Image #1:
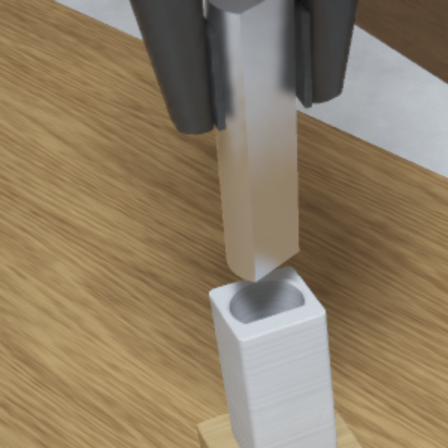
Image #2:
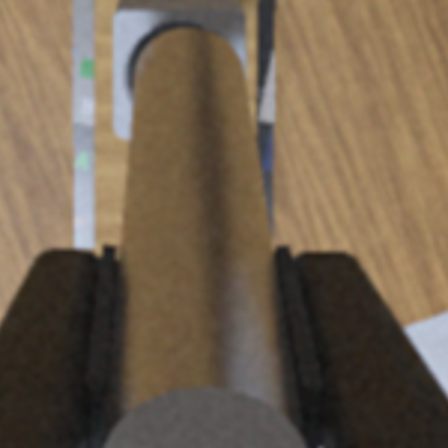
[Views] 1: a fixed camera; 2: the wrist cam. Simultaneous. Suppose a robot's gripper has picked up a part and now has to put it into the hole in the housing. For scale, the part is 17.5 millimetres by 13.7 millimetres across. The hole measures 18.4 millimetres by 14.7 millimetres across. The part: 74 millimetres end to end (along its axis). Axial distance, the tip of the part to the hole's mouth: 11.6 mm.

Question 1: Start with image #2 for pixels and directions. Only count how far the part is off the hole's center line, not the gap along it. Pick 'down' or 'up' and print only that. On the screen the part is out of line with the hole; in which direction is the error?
up
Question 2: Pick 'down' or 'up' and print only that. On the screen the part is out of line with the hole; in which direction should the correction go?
down
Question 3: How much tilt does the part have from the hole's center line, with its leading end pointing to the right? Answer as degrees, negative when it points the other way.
1
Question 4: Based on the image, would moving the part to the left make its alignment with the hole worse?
No
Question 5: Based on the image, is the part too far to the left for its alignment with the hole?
No
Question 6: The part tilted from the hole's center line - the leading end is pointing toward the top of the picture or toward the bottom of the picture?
up
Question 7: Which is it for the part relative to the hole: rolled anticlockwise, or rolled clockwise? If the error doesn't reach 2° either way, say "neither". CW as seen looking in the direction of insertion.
anticlockwise
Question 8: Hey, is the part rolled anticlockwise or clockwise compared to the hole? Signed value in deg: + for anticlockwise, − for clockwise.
21
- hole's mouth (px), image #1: (266, 301)
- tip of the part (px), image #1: (263, 255)
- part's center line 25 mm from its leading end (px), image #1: (259, 178)
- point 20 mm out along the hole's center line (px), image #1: (258, 233)
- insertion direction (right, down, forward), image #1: [0.00, 0.77, 0.64]
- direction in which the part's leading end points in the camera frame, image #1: [-0.08, 0.64, 0.76]
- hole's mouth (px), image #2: (179, 74)
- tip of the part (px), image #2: (189, 78)
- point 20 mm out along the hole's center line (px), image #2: (182, 109)
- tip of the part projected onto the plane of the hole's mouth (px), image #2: (187, 60)
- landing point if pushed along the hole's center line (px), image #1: (267, 294)
